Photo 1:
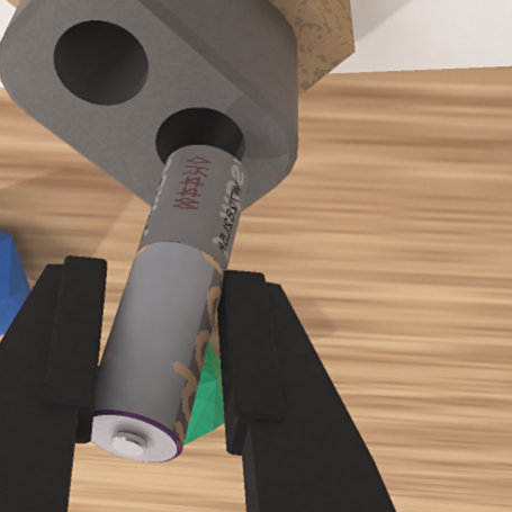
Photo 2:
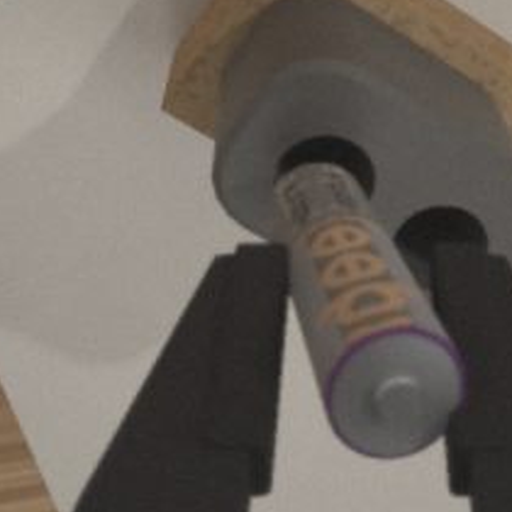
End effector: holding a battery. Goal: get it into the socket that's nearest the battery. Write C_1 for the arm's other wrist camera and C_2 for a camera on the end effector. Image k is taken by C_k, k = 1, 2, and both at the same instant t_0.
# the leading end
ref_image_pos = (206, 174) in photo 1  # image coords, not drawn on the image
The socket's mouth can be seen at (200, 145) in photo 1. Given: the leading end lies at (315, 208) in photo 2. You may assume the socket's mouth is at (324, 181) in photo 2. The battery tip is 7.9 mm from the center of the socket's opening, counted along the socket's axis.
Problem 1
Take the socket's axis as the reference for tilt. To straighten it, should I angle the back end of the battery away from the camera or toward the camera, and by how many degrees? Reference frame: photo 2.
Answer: Away from the camera, 9 degrees
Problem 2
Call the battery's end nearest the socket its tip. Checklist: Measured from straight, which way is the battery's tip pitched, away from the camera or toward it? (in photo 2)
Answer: The tip is pitched 9° away from the camera.
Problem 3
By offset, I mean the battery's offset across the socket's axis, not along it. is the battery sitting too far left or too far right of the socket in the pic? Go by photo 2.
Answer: too far left
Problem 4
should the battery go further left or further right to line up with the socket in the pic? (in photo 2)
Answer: further right
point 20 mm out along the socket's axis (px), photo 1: (190, 220)
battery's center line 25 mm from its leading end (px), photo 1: (172, 291)
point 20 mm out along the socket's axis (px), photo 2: (333, 254)
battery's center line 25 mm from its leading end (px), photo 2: (348, 283)
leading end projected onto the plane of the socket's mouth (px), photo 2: (313, 182)
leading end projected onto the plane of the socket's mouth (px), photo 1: (210, 146)
